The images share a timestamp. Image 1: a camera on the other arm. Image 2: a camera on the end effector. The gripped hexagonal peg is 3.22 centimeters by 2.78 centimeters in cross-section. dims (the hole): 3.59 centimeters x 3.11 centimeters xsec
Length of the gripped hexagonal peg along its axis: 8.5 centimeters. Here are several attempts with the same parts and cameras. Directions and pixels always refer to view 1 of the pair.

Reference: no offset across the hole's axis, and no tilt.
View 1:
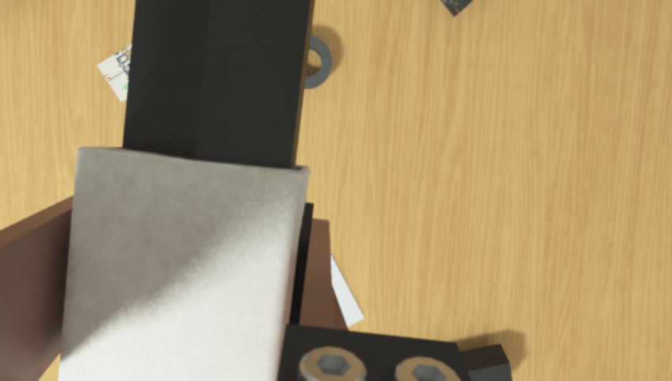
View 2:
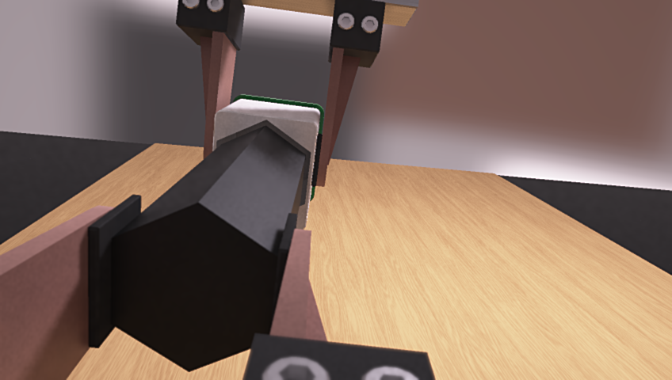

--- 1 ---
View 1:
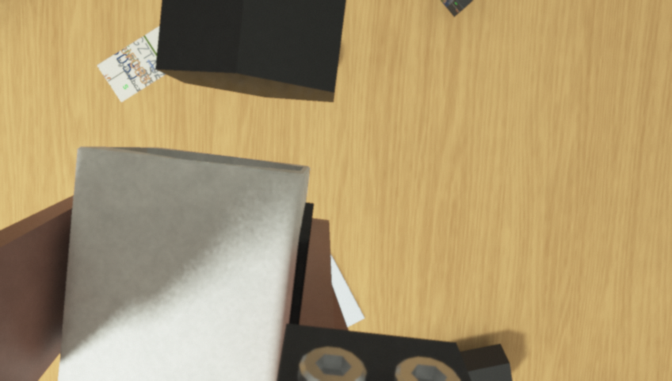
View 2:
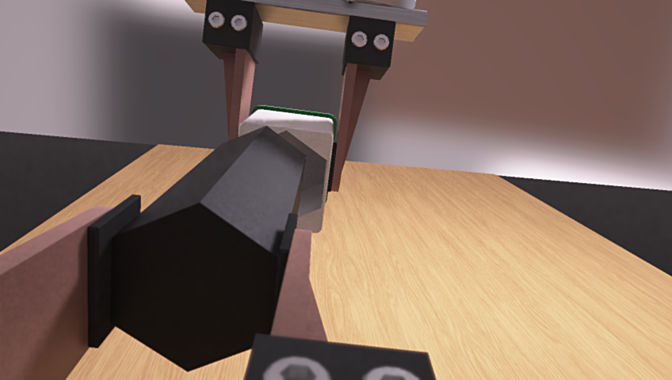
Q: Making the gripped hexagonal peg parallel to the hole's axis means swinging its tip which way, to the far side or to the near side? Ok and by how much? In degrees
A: 0°

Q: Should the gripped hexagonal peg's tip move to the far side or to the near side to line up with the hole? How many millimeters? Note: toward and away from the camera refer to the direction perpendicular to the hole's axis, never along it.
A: Far side, 5.7 mm
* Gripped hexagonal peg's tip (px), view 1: (253, 87)
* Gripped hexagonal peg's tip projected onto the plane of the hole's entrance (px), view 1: (244, 162)
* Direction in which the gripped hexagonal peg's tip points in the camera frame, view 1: [-0.12, 0.99, 0.08]

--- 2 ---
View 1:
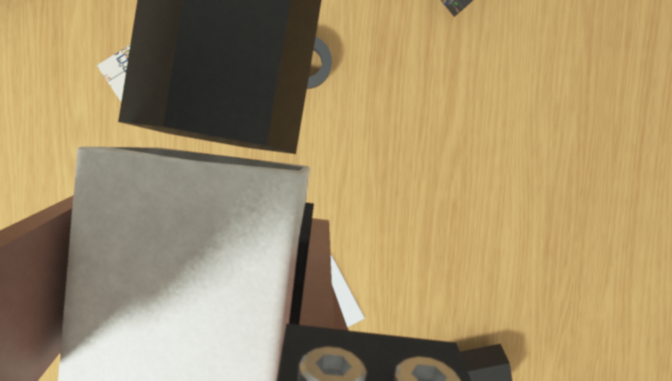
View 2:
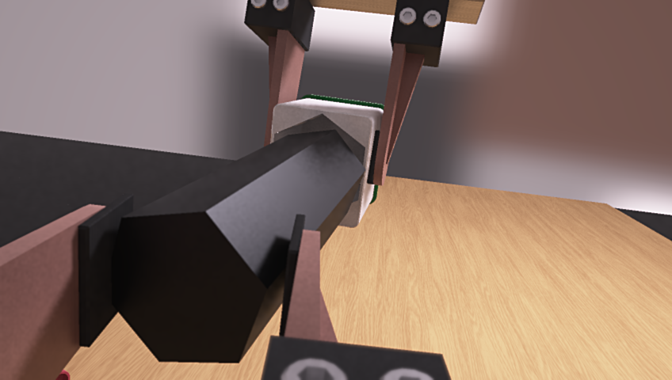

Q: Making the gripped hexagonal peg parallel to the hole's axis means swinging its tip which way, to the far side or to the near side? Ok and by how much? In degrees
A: Far side, 3°

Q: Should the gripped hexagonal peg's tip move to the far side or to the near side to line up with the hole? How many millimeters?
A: Near side, 1.8 mm
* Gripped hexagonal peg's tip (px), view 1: (211, 139)
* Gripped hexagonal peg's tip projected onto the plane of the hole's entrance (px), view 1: (209, 156)
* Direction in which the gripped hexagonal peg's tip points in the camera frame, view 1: [-0.17, 0.99, 0.02]
